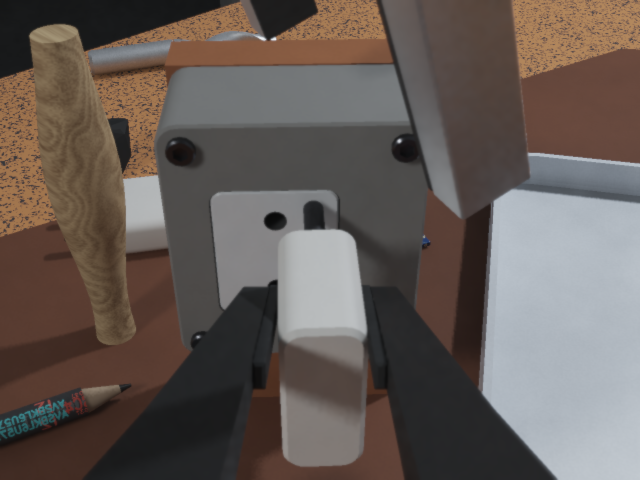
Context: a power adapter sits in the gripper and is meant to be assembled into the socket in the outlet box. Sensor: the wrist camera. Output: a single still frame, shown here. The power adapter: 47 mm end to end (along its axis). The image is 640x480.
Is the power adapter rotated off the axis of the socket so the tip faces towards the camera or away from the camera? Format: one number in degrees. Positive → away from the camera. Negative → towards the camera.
0

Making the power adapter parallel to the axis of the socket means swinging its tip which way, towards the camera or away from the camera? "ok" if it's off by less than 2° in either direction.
ok

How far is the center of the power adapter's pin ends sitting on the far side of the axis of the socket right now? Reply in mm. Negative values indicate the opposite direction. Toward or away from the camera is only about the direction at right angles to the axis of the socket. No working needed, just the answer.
-3.6

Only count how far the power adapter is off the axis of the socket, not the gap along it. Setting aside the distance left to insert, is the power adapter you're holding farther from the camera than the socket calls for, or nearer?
Nearer

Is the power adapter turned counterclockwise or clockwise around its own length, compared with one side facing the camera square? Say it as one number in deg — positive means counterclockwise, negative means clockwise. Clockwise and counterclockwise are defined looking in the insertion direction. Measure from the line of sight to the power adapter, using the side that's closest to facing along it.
-3

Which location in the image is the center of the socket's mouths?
[276, 255]

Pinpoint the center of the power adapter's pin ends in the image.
[313, 242]

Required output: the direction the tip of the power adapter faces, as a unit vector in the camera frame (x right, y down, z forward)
[-0.04, -0.60, 0.80]

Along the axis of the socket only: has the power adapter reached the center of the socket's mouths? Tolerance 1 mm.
Yes

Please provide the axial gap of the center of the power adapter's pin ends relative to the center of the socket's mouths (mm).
0.2 mm

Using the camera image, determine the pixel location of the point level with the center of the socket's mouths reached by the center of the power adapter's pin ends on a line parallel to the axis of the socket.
[313, 242]

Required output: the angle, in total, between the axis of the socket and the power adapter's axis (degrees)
1°
